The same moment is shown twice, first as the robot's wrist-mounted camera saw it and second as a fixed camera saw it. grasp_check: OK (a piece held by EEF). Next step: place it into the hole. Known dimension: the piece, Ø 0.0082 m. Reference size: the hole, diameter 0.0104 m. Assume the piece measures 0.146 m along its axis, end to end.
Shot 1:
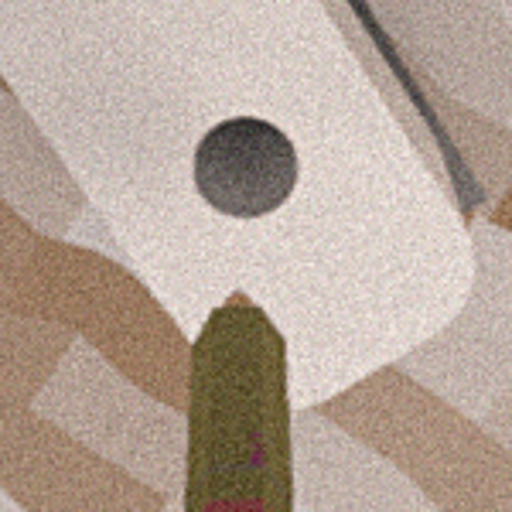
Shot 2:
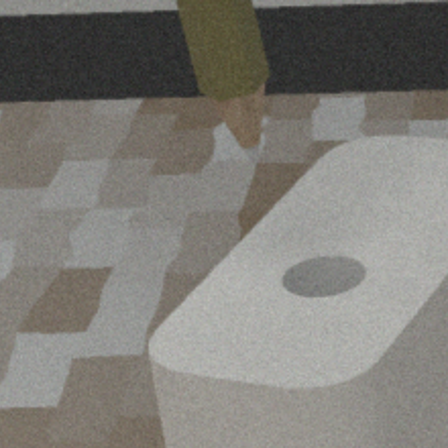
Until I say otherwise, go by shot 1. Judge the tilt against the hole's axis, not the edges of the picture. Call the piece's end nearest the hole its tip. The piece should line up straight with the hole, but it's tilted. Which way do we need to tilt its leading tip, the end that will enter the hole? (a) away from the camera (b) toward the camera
a
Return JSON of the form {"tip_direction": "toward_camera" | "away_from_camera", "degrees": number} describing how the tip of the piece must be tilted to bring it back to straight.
{"tip_direction": "away_from_camera", "degrees": 6}
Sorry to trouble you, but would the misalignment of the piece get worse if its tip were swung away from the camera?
No
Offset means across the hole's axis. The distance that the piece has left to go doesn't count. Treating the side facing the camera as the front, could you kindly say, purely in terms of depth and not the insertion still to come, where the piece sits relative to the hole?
Behind it
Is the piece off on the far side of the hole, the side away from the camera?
Yes
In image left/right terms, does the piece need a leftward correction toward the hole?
No
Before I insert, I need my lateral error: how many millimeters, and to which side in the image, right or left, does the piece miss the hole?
0.6 mm, left
